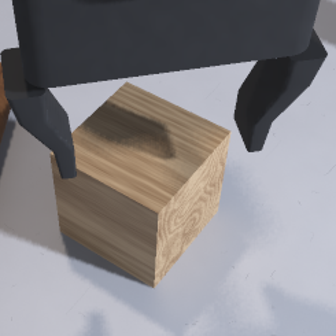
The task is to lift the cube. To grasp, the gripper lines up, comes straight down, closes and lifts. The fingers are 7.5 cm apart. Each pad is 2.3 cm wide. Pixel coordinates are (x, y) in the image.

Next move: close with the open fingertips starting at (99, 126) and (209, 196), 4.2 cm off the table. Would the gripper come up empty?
No.
